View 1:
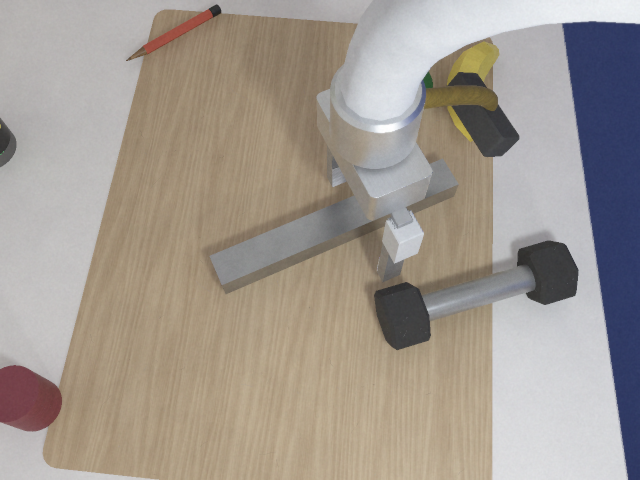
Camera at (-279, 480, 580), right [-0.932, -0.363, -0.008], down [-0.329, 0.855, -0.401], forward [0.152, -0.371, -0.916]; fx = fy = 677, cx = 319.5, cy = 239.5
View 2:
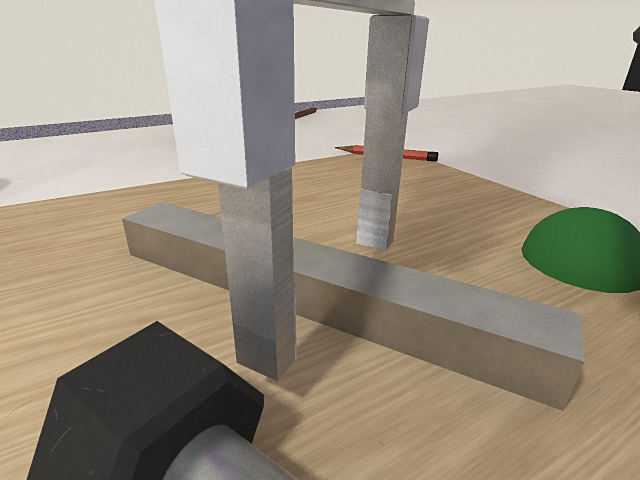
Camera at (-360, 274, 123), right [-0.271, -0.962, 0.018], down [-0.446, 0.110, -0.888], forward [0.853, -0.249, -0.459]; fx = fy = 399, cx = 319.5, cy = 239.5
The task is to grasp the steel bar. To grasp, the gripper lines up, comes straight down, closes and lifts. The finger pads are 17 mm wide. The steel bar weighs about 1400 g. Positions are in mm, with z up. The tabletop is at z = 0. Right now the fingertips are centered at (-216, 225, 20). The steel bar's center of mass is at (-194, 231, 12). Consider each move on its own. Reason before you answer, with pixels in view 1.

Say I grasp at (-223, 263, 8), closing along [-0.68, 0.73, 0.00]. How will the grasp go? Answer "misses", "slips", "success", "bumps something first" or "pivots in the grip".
Open fingertips: (334, 225) and (374, 313)
Their height above the table: 8 mm
Way in: a finger hits the dumbbell at (387, 297).
Answer: bumps something first

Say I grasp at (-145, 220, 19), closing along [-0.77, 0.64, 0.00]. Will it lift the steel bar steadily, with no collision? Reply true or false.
Open fingertips: (269, 157) and (316, 234)
Their height above the table: 19 mm
Way in: a finger hits the steel bar at (324, 229).
Answer: false
